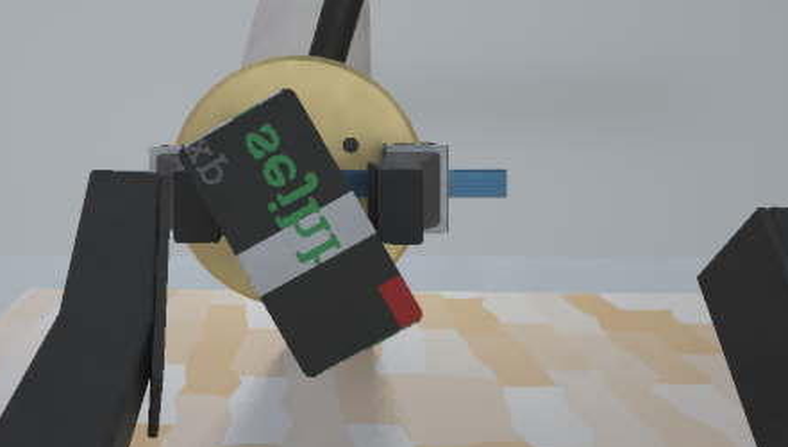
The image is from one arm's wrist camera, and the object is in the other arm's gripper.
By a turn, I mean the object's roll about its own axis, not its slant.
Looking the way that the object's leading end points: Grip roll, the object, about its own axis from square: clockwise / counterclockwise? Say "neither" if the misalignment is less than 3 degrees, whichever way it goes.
clockwise

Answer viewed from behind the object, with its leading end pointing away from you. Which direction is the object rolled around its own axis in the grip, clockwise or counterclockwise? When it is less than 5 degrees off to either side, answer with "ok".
clockwise

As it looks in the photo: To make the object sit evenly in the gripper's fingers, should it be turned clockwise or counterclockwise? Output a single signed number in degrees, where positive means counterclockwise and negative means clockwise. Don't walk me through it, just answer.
-30

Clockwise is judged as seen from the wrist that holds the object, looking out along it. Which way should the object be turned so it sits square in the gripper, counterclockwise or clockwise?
counterclockwise
